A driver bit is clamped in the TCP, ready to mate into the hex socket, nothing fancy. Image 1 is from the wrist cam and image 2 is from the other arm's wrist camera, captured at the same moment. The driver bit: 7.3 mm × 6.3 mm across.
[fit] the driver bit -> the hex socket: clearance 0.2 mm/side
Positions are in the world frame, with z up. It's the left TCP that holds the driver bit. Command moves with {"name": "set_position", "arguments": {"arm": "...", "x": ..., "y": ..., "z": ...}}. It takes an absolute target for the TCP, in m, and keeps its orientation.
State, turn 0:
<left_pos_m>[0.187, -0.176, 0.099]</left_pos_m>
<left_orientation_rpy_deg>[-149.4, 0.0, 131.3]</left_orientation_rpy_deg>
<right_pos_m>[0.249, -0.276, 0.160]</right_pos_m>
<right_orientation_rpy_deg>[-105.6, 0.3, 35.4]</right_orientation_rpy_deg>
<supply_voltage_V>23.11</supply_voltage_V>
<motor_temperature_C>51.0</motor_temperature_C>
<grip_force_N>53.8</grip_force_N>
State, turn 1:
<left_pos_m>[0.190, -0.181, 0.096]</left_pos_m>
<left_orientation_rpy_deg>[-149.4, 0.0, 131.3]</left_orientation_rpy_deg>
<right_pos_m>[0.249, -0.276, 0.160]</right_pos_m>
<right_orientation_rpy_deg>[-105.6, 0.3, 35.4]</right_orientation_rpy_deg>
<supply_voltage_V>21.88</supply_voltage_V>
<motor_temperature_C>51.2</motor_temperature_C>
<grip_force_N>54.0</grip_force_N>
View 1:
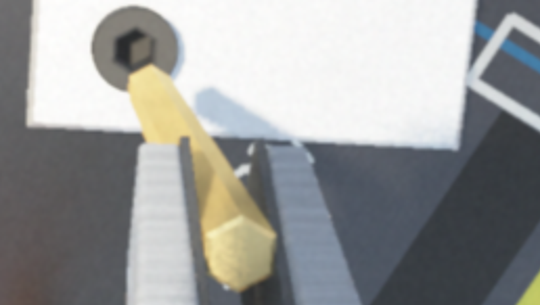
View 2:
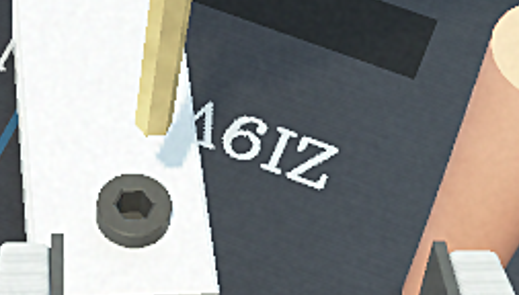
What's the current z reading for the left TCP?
0.096 m
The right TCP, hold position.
{"name": "set_position", "arguments": {"arm": "right", "x": 0.249, "y": -0.276, "z": 0.160}}
